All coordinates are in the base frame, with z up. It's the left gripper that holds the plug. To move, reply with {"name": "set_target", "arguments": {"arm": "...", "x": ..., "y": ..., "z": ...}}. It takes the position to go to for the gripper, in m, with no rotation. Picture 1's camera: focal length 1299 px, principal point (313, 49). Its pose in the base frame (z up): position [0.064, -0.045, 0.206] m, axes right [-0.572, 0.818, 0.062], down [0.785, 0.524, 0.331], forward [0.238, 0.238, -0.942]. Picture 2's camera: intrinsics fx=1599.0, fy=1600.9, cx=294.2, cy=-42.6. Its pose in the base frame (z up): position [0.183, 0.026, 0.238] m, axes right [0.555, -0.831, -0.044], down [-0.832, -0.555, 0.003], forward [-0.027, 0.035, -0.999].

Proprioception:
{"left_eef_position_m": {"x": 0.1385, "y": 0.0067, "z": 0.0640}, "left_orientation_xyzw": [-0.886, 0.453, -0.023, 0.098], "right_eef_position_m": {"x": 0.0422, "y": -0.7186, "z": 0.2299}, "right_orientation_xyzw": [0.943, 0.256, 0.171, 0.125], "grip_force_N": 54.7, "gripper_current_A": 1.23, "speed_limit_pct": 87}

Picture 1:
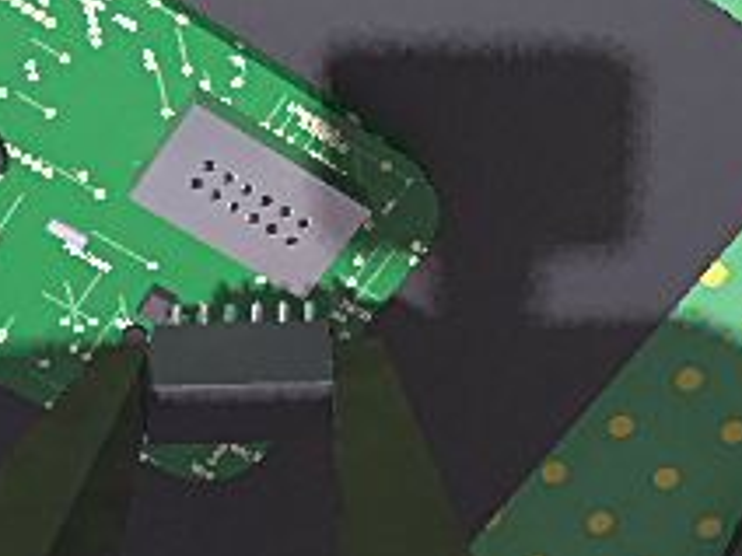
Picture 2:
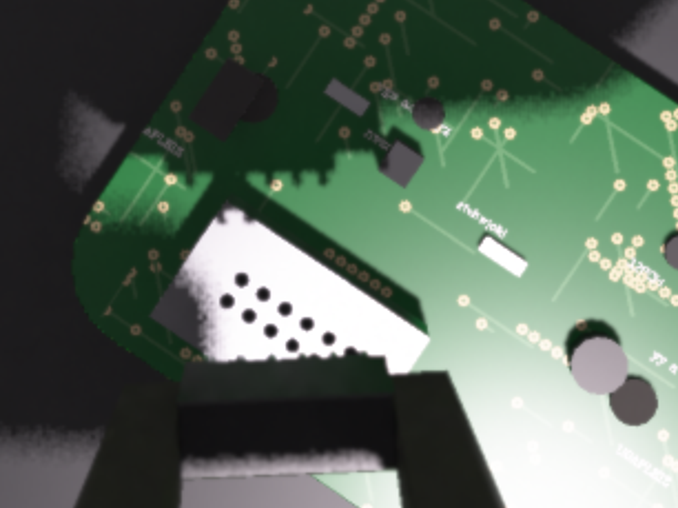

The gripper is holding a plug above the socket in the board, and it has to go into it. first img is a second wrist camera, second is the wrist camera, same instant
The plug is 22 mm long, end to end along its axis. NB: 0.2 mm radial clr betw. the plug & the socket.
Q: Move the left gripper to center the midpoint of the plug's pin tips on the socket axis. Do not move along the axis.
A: {"name": "set_target", "arguments": {"arm": "left", "x": 0.1362, "y": 0.0067, "z": 0.0640}}
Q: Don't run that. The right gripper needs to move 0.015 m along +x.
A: {"name": "set_target", "arguments": {"arm": "right", "x": 0.0572, "y": -0.7186, "z": 0.2299}}
